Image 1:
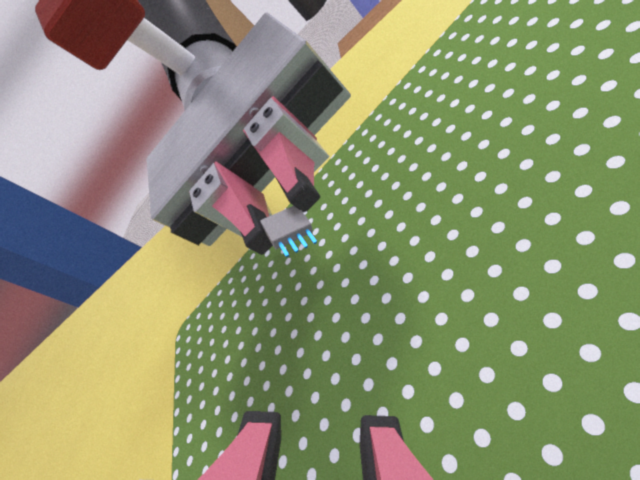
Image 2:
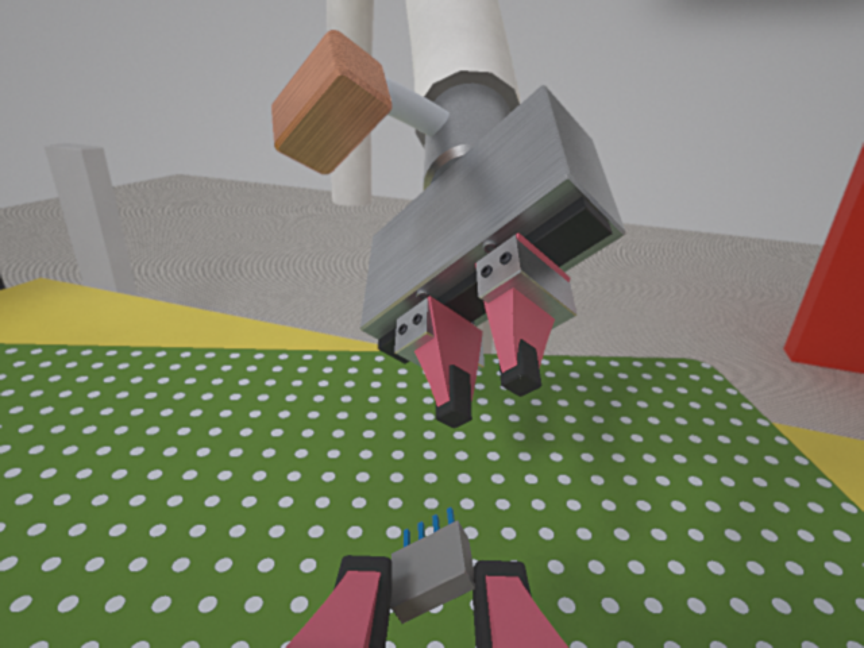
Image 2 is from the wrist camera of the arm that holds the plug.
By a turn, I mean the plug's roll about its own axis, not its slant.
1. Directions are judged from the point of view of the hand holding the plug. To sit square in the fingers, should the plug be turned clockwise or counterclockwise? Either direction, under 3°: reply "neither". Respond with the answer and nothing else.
clockwise
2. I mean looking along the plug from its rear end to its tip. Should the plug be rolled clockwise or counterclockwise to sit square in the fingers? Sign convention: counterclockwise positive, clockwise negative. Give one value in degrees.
-30
